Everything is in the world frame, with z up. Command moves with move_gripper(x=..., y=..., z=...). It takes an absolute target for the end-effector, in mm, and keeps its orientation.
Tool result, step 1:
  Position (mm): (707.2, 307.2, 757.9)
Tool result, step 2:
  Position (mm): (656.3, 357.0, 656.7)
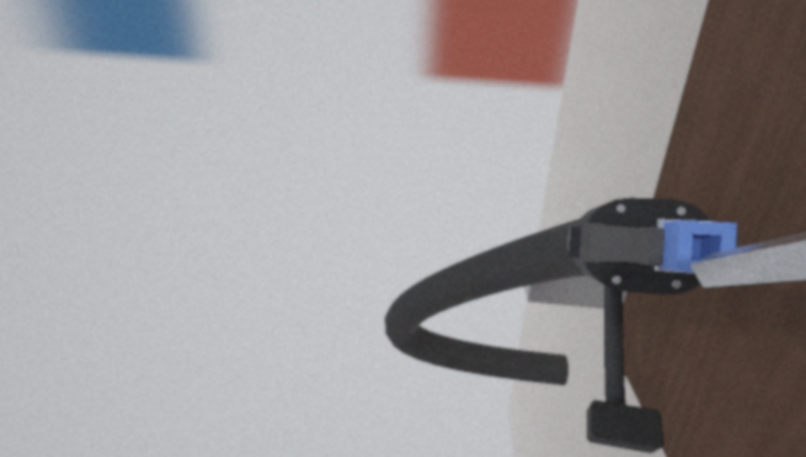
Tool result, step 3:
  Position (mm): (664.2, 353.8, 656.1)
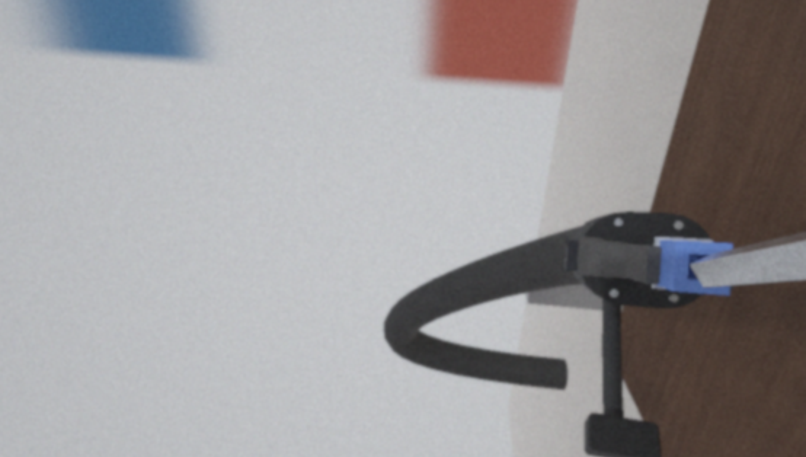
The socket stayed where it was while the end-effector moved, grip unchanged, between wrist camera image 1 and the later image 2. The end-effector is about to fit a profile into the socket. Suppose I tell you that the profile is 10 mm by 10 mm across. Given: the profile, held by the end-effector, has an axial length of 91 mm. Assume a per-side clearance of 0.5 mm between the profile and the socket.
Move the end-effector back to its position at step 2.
move_gripper(x=656.3, y=357.0, z=656.7)
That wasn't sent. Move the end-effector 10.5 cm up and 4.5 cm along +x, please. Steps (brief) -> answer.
Now at (664.2, 353.8, 656.1)
Move by (45.0, 0.0, 105.0)
x: 664.2 + 45.0 = 709.2
y: 353.8 + 0.0 = 353.8
z: 656.1 + 105.0 = 761.1
=> move_gripper(x=709.2, y=353.8, z=761.1)
